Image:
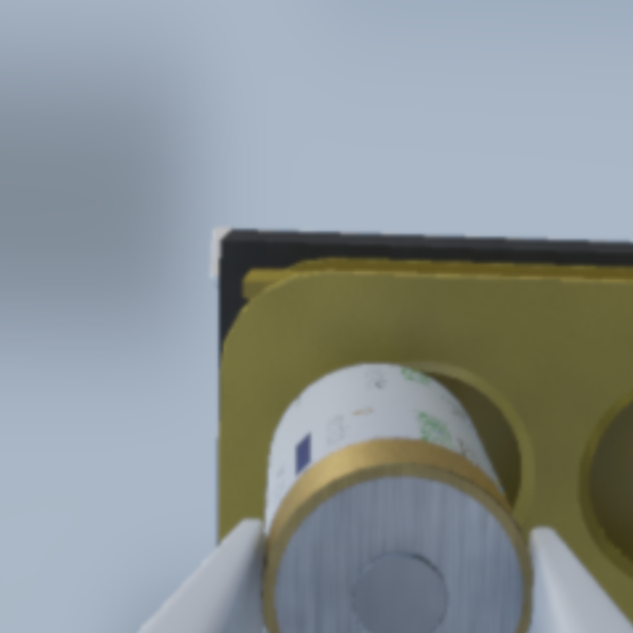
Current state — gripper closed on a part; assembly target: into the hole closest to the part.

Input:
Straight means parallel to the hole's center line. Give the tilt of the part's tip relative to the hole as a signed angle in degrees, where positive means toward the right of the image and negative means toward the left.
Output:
-4°
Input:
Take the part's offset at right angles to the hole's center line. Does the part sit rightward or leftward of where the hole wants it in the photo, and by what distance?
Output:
Leftward, 7.0 mm
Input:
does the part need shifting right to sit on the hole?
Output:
yes
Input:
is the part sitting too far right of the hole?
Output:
no
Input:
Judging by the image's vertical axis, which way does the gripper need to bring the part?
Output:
Down
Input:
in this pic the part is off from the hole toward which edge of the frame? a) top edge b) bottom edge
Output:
a
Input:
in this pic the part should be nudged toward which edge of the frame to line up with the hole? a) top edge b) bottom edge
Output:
b
